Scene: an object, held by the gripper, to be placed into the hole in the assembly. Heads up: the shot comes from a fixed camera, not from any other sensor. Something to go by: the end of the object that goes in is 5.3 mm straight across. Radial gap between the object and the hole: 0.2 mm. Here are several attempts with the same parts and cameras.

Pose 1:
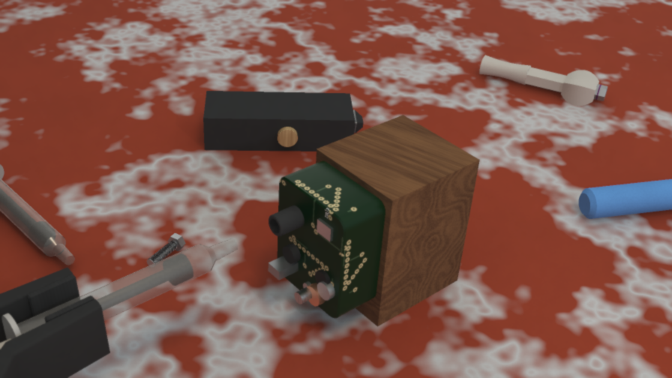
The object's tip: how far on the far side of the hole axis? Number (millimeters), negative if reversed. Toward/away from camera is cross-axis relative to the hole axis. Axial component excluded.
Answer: 0.0
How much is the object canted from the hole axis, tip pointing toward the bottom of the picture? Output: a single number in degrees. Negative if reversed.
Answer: 0
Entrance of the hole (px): [274, 226]
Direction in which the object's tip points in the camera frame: [0.76, -0.34, 0.56]
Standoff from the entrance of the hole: 17.0 mm

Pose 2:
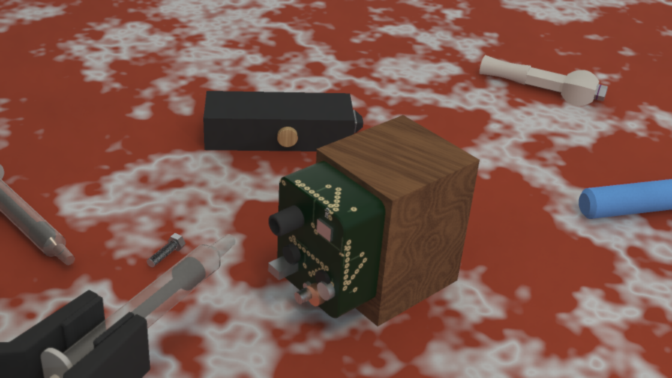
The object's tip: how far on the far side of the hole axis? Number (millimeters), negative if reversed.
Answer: -2.0
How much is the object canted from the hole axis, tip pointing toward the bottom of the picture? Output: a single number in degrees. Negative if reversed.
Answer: -12
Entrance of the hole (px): [274, 226]
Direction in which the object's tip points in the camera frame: [0.51, -0.45, 0.74]
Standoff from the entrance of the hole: 18.6 mm

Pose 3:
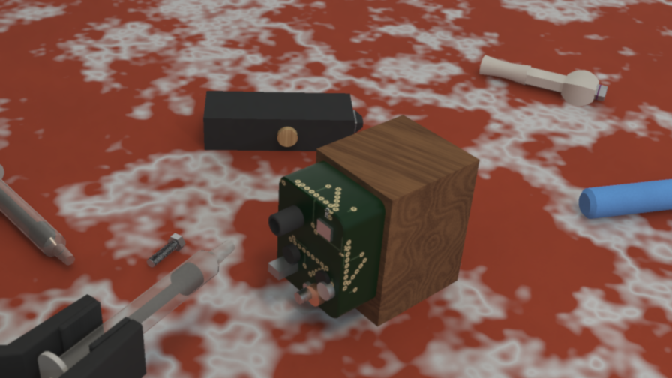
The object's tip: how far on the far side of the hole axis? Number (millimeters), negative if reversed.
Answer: 1.4
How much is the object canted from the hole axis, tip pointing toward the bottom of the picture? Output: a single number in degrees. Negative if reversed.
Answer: -11
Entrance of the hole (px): [274, 226]
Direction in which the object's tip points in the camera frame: [0.53, -0.44, 0.72]
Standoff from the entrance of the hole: 17.9 mm

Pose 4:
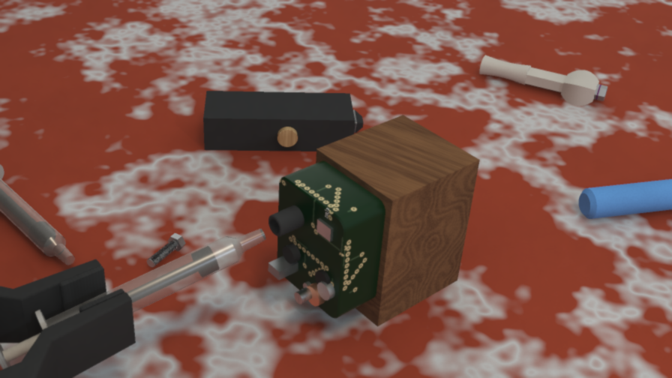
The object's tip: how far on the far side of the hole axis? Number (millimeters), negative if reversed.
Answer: -0.9
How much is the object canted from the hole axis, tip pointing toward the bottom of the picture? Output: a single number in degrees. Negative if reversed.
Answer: -1
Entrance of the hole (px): [274, 226]
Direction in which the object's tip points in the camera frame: [0.86, -0.40, 0.32]
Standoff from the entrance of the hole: 6.0 mm

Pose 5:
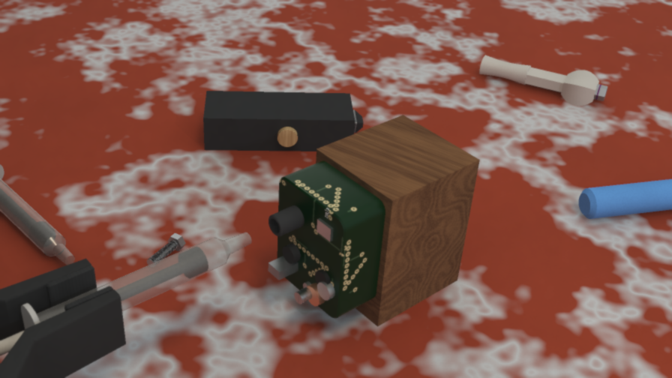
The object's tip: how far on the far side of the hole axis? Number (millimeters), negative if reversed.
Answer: 0.0
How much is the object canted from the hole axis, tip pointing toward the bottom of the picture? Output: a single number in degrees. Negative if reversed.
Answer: 0
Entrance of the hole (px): [274, 226]
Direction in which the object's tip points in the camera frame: [0.76, -0.33, 0.56]
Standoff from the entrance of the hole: 11.3 mm

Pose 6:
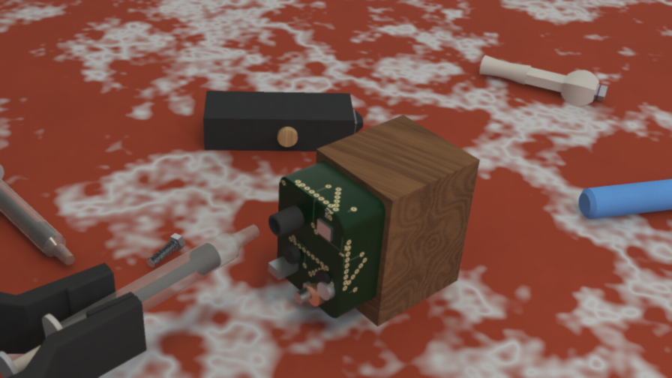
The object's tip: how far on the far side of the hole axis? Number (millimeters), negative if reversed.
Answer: -1.4
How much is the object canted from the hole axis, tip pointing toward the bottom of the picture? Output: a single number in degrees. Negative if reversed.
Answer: -5
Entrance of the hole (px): [274, 226]
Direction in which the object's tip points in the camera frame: [0.69, -0.40, 0.60]
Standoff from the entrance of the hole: 8.2 mm

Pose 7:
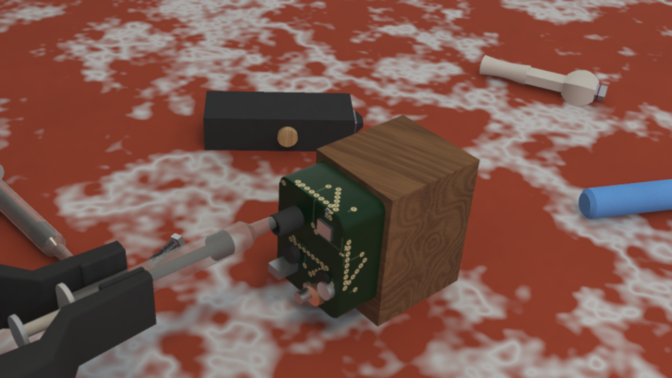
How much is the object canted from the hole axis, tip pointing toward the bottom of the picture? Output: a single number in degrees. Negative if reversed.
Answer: 0
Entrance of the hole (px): [274, 226]
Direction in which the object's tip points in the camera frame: [0.76, -0.33, 0.56]
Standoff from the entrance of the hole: 0.2 mm

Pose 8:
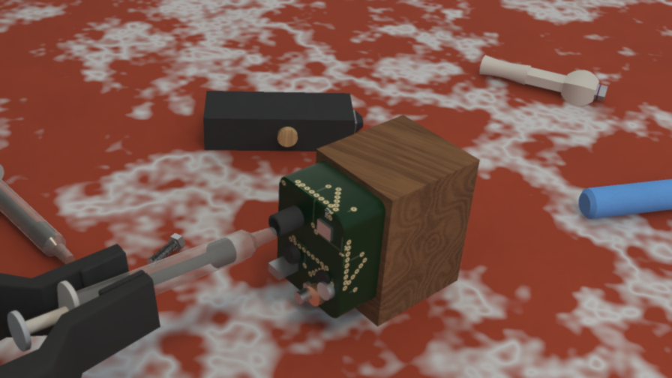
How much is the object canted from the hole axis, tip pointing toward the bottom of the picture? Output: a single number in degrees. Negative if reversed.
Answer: 3
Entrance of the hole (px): [274, 226]
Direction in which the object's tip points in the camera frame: [0.74, -0.27, 0.62]
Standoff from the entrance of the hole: 1.6 mm
